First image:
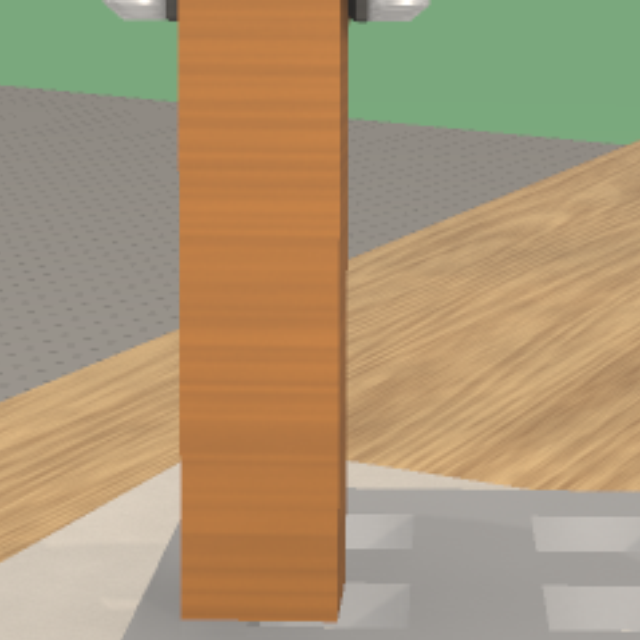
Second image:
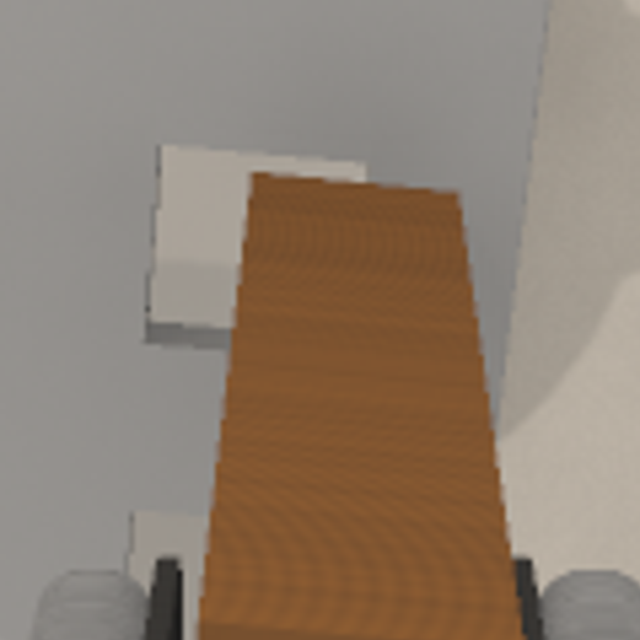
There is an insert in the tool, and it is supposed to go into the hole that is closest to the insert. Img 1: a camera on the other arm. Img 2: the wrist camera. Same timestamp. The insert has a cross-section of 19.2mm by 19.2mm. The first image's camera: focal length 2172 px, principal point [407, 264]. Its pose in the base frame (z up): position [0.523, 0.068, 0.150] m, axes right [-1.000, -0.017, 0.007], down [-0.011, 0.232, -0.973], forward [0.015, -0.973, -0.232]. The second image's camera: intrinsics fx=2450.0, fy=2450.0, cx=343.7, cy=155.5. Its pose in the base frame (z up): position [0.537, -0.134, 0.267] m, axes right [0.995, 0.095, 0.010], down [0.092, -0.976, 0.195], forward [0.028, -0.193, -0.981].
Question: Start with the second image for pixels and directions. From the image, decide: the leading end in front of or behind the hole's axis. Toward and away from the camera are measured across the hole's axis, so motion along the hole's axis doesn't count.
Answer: behind

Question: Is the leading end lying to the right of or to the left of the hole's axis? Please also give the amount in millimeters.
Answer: right, 8.3 mm

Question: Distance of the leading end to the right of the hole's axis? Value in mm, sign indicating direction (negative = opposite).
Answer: 8.3

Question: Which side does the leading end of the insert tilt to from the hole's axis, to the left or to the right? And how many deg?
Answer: 0°

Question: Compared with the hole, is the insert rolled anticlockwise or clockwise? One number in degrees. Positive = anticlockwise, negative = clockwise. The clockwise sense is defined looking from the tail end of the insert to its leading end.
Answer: 0
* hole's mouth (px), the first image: [331, 604]
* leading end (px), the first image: [266, 598]
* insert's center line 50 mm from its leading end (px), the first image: [266, 206]
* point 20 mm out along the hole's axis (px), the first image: [332, 448]
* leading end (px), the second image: [344, 279]
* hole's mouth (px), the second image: [256, 255]
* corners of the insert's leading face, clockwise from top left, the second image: [251, 171], [458, 192], [435, 384], [232, 364]
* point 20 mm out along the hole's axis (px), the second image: [248, 333]
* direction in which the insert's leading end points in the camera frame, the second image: [0.00, -0.29, 0.96]
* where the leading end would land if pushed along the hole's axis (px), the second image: [344, 278]
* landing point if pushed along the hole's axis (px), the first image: [266, 599]

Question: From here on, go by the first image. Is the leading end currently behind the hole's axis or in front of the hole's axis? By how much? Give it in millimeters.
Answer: behind, 2.1 mm

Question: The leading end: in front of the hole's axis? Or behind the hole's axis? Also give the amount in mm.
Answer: behind, 2.1 mm
